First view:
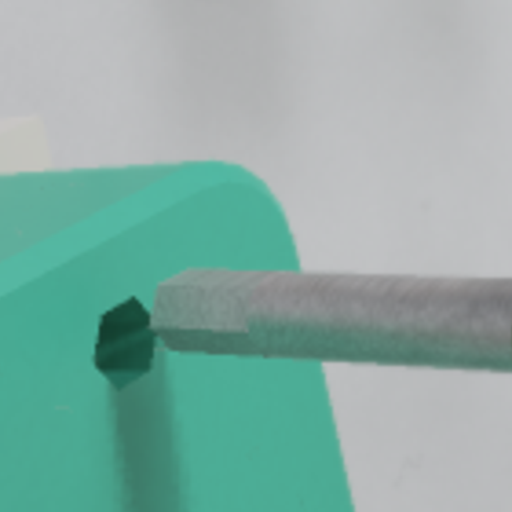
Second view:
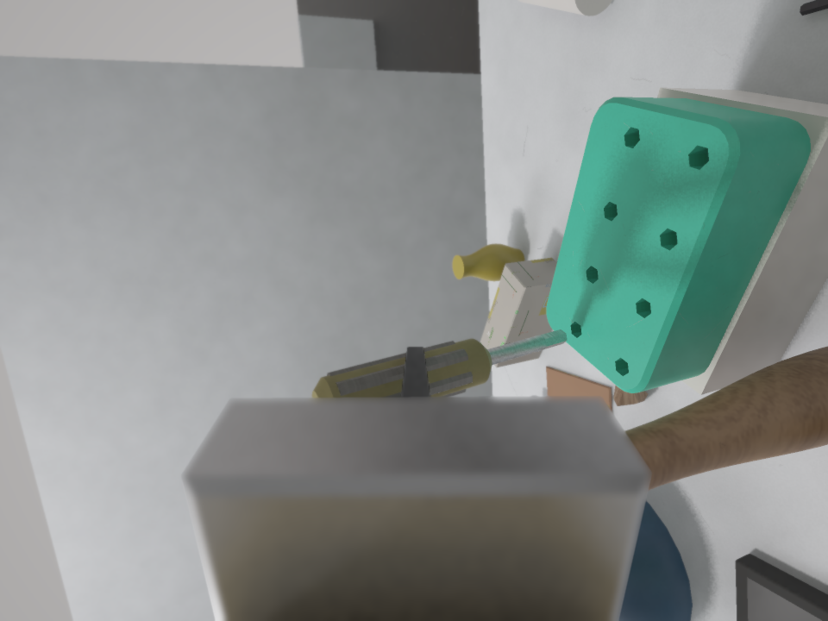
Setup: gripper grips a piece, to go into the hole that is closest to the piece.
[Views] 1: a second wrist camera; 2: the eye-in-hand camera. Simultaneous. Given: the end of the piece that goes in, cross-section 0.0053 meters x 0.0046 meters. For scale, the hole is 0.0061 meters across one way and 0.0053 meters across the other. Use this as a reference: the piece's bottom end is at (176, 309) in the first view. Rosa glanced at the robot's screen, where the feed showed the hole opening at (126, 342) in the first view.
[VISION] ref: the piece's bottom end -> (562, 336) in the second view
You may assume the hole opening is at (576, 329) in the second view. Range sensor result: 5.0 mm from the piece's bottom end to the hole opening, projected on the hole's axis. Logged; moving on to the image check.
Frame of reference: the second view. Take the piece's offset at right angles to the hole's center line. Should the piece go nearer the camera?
Yes

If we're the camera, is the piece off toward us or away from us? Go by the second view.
away from us

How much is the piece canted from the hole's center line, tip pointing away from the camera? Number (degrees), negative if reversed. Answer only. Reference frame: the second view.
+4

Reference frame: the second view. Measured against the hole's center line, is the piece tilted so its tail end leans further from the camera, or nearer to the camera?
Nearer

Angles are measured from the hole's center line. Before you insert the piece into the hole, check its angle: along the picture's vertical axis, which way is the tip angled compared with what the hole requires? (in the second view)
Up

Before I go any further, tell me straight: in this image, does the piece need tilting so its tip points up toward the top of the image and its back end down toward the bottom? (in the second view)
No
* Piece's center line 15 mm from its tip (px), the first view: (332, 316)
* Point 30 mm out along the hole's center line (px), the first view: (475, 339)
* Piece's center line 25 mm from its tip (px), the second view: (506, 352)
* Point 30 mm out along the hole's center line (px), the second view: (503, 344)
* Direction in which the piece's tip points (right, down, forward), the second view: [0.88, -0.19, 0.44]
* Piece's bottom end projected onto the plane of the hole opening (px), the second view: (573, 334)
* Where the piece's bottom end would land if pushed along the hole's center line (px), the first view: (124, 310)

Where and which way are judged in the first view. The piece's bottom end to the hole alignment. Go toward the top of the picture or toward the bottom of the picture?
Down
